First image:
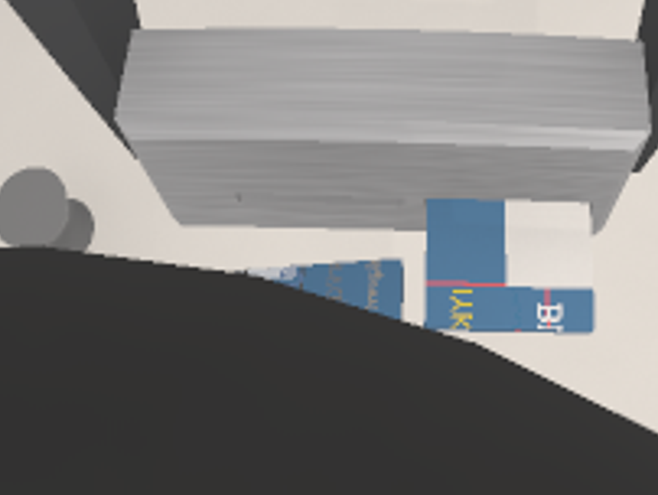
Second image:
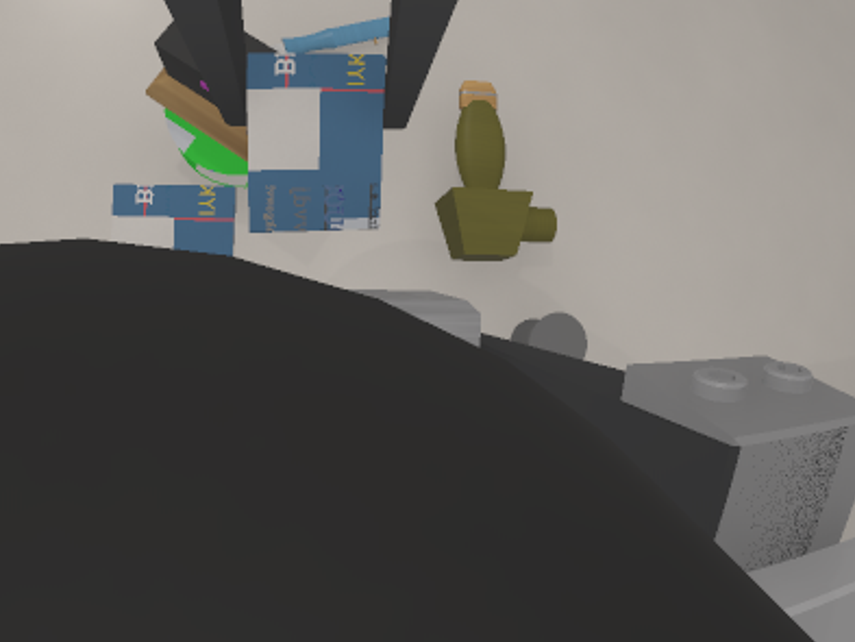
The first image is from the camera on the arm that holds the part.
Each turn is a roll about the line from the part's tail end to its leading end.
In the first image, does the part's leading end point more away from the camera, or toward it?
away

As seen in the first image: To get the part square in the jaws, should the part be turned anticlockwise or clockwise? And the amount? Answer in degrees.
10 degrees clockwise

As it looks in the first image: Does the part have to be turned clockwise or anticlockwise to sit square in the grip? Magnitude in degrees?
10 degrees clockwise

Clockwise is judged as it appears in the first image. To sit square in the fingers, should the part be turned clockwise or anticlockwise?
clockwise

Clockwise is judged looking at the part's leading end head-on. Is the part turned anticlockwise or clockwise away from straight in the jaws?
clockwise
